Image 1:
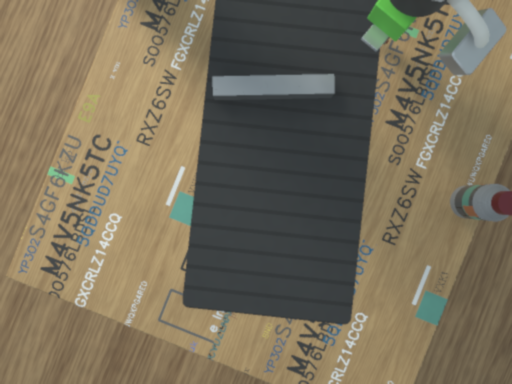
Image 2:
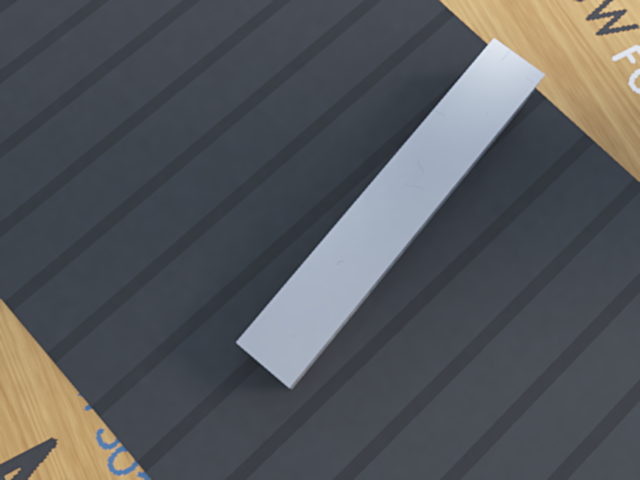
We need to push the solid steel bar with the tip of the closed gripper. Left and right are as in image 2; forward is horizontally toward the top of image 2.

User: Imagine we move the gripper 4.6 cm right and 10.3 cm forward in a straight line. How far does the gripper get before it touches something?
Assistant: All the way
